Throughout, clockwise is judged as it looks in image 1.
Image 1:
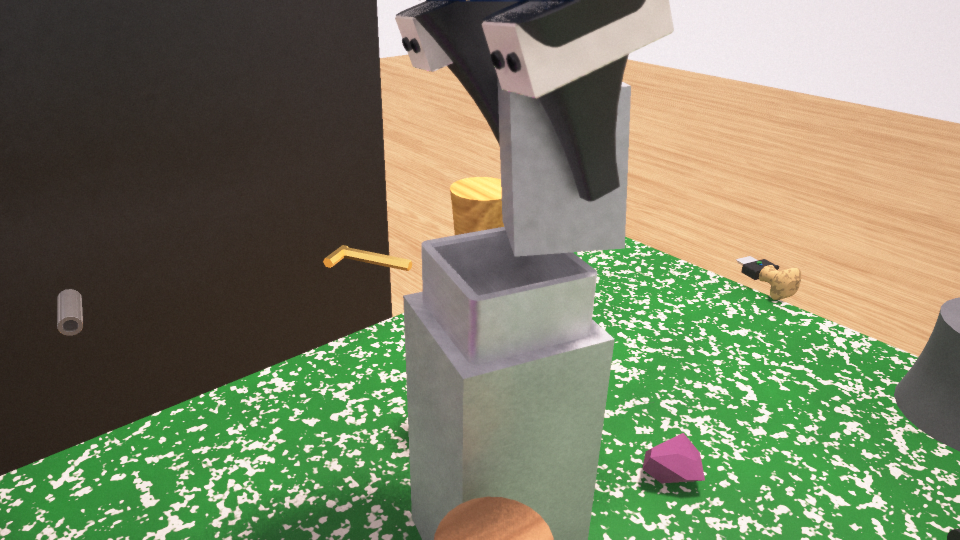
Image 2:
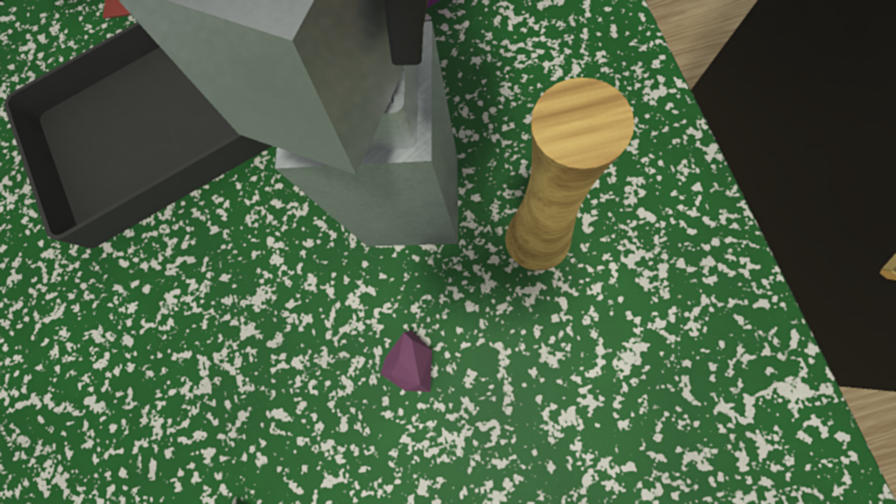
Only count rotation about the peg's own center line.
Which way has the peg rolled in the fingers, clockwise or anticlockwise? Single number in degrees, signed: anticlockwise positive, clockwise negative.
-20
